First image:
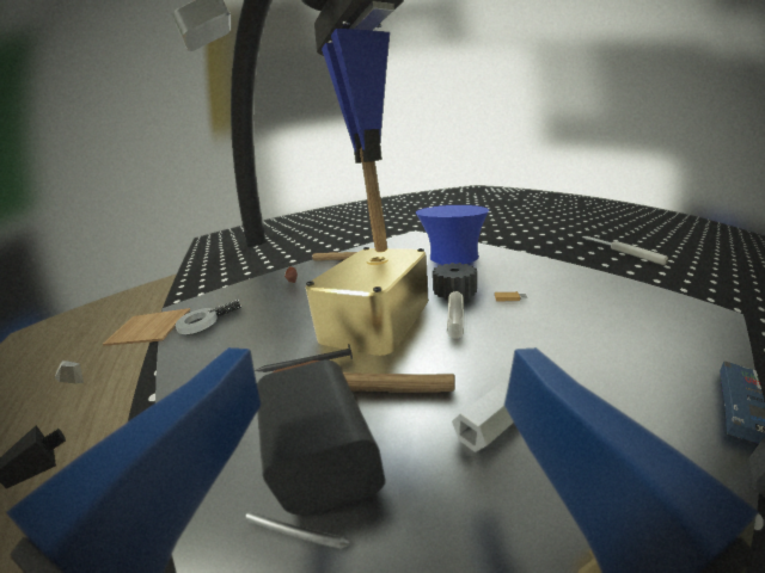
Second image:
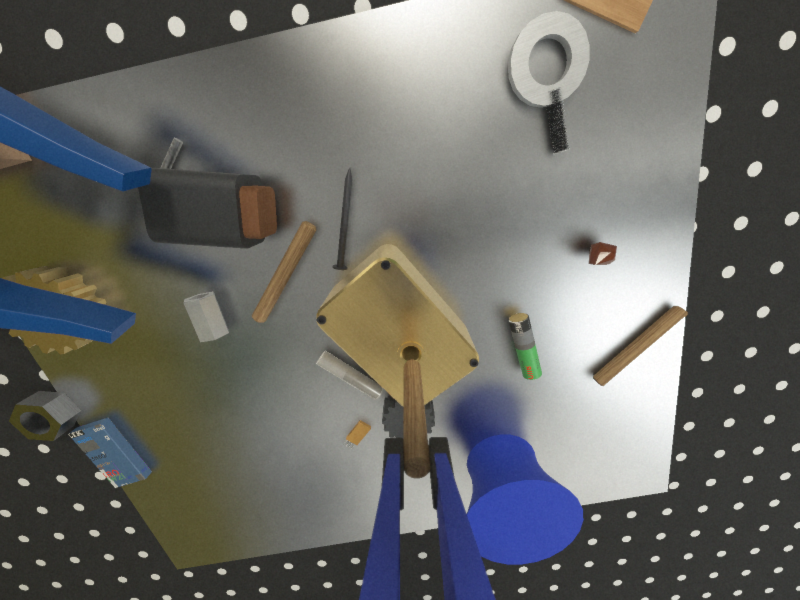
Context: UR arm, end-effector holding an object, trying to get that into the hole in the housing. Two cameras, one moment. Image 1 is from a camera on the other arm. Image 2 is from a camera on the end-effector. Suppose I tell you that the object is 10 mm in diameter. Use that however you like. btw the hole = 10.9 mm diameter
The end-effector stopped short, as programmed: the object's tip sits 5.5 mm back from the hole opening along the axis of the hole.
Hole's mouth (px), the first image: (377, 259)
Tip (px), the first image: (381, 250)
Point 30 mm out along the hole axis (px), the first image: (372, 220)
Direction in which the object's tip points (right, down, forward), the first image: [0.14, 0.91, 0.39]
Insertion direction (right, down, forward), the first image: [0.10, 0.92, 0.38]
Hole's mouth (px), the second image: (410, 354)
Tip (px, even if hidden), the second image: (412, 366)
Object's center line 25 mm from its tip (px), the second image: (413, 389)
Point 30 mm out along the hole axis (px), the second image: (412, 382)
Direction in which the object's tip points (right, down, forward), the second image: [-0.01, -0.31, 0.95]
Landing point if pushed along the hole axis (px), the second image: (411, 361)
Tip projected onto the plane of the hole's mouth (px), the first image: (382, 257)
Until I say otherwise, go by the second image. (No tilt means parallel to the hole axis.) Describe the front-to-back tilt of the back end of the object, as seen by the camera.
Leaning toward the camera
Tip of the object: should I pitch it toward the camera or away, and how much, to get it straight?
Toward, 2°
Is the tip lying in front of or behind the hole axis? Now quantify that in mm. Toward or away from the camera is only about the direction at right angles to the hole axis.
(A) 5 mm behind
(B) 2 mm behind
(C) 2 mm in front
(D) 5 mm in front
A
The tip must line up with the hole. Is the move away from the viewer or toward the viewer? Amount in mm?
Toward, 5 mm
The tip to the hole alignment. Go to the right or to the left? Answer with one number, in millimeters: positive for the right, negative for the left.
0
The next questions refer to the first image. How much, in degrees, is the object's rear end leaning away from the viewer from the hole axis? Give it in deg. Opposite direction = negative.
-1
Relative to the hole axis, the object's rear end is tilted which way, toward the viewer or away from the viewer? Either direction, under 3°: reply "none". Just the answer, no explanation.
none
